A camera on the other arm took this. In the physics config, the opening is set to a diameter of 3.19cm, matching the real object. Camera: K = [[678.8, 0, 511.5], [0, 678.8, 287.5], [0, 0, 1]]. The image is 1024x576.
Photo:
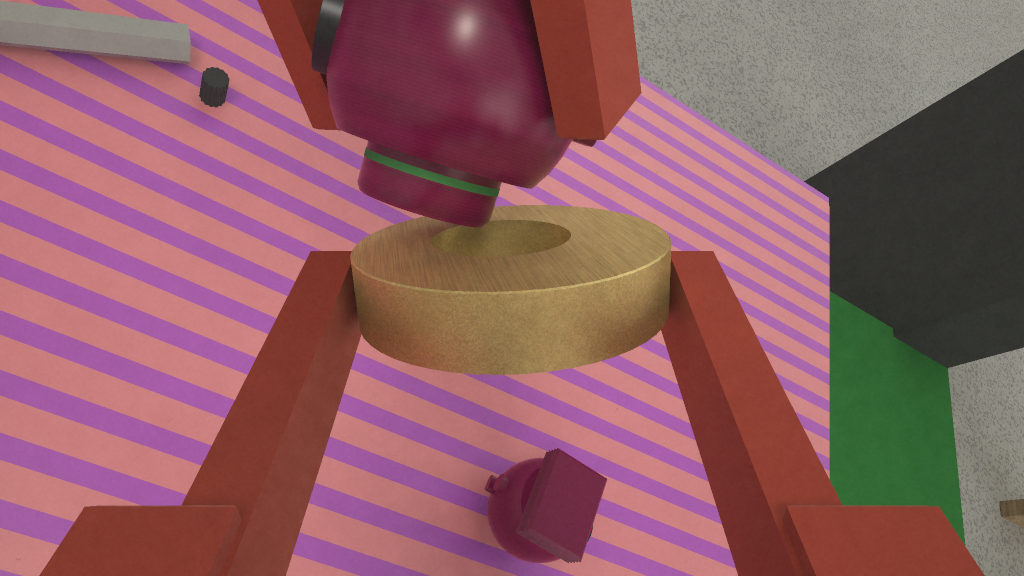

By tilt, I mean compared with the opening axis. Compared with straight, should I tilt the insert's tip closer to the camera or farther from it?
Farther from the camera.
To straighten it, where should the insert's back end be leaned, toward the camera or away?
It should be leaned toward the camera.
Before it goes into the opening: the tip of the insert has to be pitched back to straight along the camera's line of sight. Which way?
Away from the lens
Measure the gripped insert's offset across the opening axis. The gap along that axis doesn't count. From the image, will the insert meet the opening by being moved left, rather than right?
No
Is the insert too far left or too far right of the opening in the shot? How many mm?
Left, 17.4 mm
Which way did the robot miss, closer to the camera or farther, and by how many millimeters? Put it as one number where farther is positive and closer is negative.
+6.6 mm
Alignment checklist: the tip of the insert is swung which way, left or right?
left
